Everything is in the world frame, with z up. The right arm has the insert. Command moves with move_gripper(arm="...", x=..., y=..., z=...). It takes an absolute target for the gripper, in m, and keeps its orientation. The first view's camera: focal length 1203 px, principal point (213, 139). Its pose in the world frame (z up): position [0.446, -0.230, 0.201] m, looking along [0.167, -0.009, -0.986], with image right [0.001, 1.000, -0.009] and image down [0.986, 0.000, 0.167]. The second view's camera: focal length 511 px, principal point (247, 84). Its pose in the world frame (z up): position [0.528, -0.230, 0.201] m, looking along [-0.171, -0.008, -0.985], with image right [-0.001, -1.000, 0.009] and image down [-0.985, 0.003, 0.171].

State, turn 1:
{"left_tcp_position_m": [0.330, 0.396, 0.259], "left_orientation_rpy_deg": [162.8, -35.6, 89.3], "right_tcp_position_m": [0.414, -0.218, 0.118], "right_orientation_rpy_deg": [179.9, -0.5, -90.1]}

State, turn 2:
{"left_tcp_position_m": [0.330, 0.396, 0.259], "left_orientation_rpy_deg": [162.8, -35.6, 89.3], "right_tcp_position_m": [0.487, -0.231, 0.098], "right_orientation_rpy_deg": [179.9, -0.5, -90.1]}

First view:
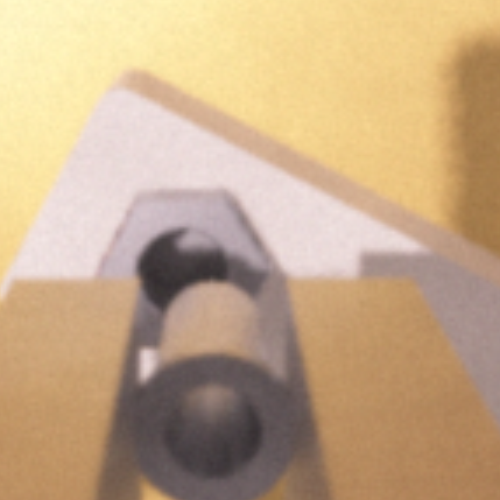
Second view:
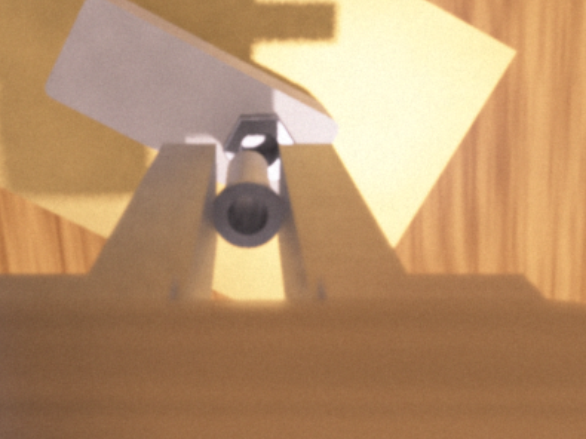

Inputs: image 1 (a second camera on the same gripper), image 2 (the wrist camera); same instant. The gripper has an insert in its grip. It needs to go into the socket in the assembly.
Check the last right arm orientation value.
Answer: [179.9, -0.5, -90.1]

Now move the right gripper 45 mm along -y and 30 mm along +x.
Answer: move_gripper(arm="right", x=0.517, y=-0.276, z=0.098)

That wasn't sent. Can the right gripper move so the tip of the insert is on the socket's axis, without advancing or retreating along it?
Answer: move_gripper(arm="right", x=0.486, y=-0.235, z=0.098)
